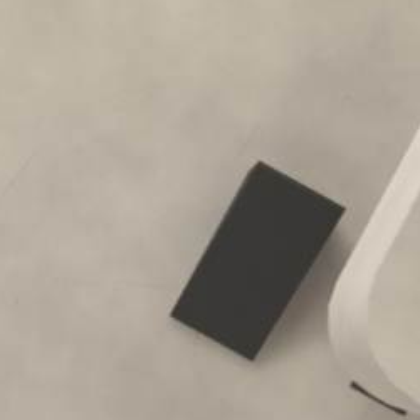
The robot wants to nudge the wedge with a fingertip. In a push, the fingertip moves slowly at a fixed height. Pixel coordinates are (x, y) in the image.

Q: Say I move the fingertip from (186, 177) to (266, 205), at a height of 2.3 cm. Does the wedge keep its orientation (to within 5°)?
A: No
